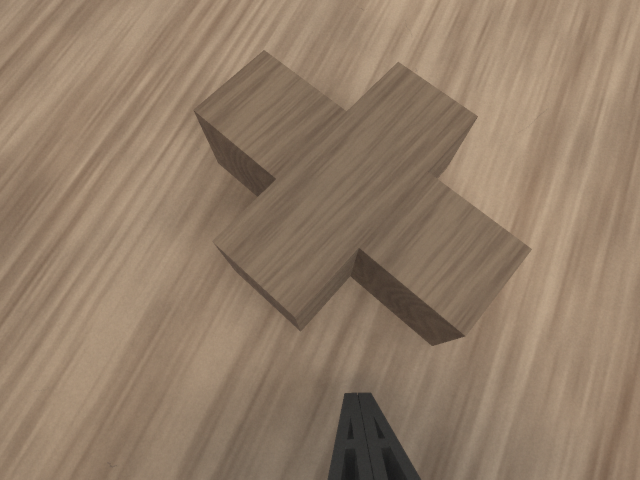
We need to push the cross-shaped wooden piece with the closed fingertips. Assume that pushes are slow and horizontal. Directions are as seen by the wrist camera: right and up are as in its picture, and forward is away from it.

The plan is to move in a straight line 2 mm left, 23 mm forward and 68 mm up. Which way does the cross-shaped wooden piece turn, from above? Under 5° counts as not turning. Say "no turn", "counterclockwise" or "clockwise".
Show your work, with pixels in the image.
The push goes from (357, 407) to (344, 169).
In the image, it goes mostly up.
The center of mass is at (348, 198). Projected to the push's height, it's at (347, 204).
The push's line passes through the center of mass.
Pushing up, through the center of mass, slides it with almost no turn.
Answer: no turn

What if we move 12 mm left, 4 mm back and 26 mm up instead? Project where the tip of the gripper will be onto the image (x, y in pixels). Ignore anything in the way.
(312, 312)
